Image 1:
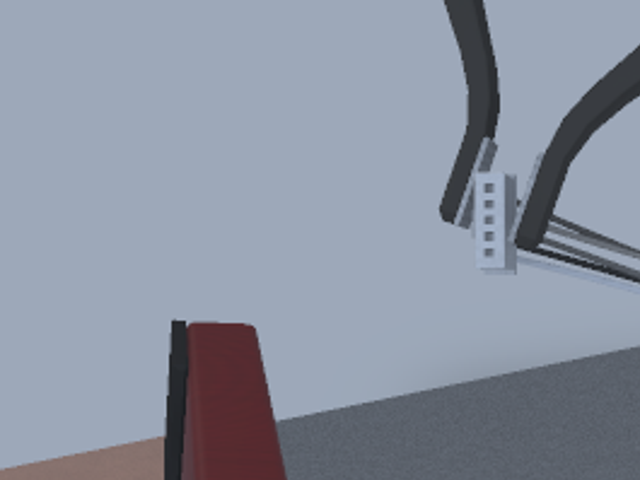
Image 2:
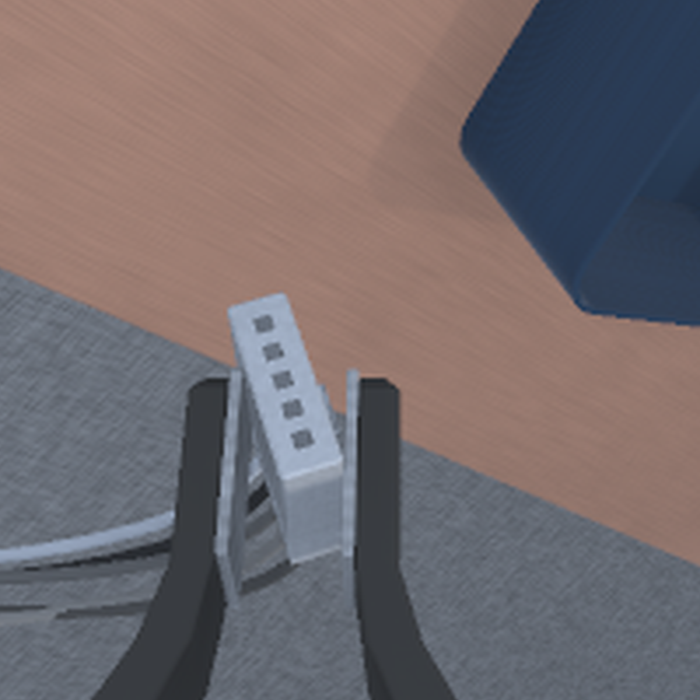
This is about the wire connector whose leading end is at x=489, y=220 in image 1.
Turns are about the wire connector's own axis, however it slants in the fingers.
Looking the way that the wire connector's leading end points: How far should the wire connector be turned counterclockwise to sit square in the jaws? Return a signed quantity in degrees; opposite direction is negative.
19.2
